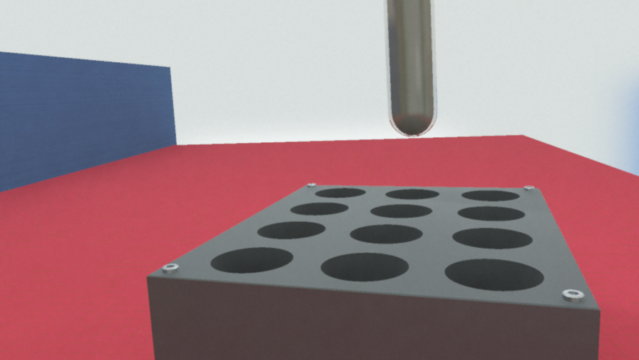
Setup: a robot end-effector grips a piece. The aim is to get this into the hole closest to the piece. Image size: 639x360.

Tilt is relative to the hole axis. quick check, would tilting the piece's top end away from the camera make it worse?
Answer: yes

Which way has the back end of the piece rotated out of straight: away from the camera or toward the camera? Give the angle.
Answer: Away from the camera, 2°

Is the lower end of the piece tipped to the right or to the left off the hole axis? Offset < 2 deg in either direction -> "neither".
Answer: neither

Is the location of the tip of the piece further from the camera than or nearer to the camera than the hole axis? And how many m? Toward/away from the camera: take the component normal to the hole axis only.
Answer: Unclear from this view: somewhere between 0.004 m nearer and 0.008 m further. I'd look again from closer, or from another side.
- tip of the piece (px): [413, 136]
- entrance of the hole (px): [412, 194]
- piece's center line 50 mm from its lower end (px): [409, 39]
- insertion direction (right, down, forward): [0.04, 0.99, 0.17]
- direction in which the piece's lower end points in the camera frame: [0.06, 0.99, 0.13]

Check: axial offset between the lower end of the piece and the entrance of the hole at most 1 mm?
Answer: no
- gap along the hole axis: 0.030 m
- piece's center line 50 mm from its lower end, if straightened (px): [412, 39]
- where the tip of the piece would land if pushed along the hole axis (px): [414, 192]
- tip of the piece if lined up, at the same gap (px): [411, 137]
